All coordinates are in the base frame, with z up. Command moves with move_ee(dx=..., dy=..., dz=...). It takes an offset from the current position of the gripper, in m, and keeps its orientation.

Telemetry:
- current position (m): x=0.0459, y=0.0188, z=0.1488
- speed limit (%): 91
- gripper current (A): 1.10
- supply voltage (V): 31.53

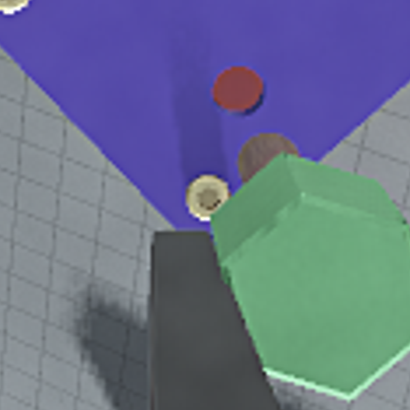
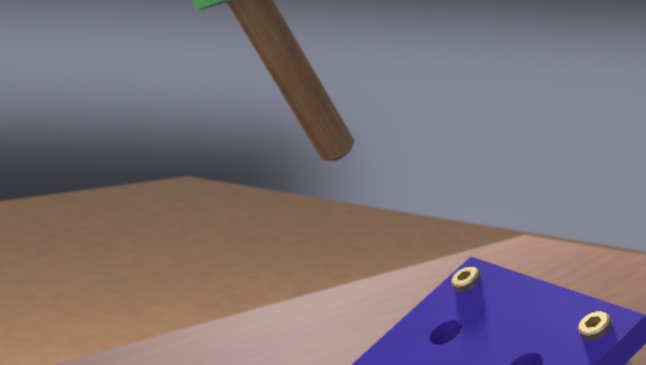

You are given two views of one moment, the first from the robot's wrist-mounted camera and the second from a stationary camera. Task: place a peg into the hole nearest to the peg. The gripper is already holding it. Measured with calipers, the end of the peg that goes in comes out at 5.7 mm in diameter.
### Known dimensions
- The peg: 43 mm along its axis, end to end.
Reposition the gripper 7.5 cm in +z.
move_ee(dx=0.0000, dy=0.0000, dz=0.0750)
